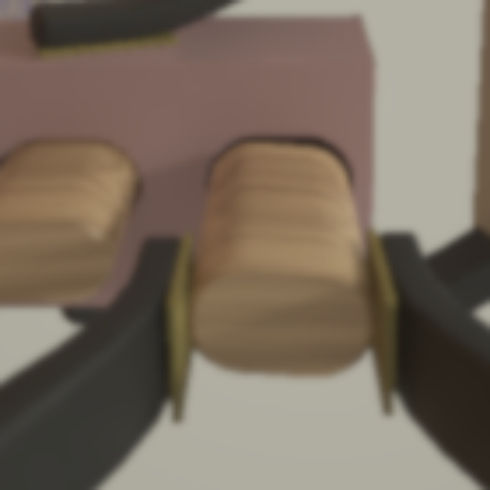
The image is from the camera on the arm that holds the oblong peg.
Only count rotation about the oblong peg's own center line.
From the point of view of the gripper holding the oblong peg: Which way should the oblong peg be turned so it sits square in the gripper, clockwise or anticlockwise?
anticlockwise
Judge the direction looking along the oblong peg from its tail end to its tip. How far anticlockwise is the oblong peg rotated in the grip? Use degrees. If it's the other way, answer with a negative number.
-6
